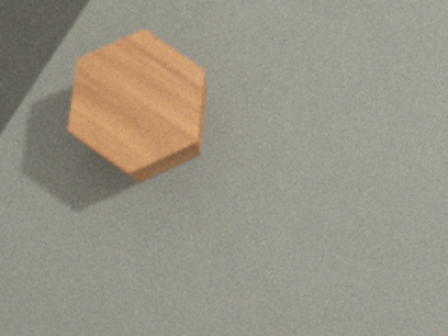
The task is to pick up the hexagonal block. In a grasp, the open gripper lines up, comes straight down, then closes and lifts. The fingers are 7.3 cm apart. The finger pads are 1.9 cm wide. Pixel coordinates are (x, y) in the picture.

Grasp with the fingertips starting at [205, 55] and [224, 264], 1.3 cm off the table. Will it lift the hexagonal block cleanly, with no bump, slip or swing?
No
